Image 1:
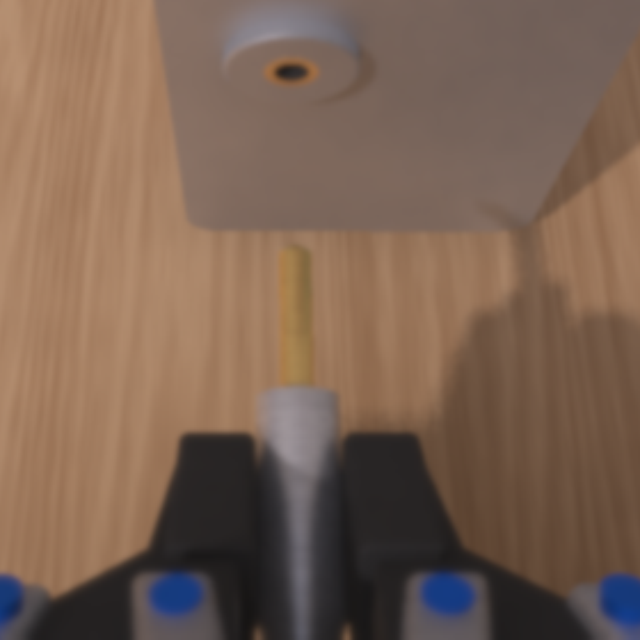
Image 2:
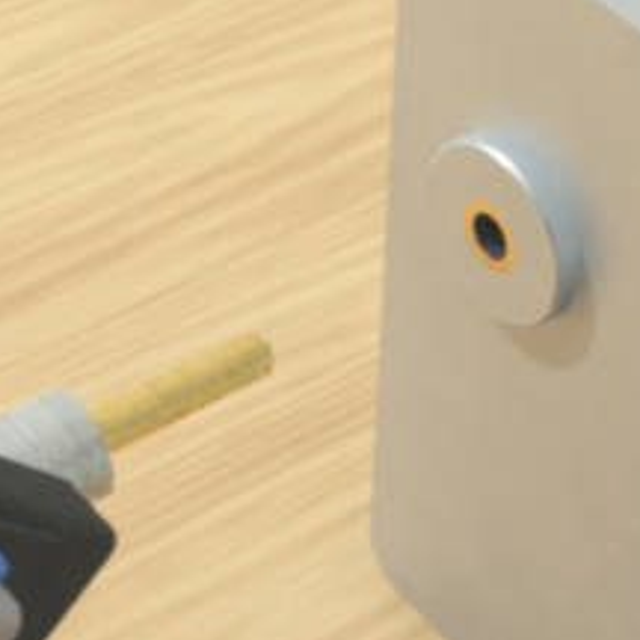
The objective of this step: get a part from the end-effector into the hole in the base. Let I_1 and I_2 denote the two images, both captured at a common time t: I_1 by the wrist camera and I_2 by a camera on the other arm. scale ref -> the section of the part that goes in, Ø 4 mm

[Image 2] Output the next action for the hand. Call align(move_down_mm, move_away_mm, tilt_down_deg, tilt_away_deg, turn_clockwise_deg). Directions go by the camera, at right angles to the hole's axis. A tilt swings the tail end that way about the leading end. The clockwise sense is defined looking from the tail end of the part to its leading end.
align(-0.2, 0.1, 0, 0, 0)
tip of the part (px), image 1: (295, 249)
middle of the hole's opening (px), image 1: (291, 72)
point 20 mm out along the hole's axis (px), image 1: (293, 210)
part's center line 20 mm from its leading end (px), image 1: (298, 415)
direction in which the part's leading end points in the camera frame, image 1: [0.00, -0.87, 0.49]
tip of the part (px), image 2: (264, 350)
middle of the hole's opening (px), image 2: (490, 236)
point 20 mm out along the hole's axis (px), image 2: (311, 325)
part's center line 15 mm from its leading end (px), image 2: (112, 426)
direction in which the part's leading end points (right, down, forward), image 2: [0.76, -0.42, 0.50]
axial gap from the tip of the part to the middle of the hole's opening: 25.1 mm
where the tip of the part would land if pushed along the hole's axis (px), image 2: (491, 238)
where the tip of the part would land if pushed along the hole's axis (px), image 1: (292, 72)
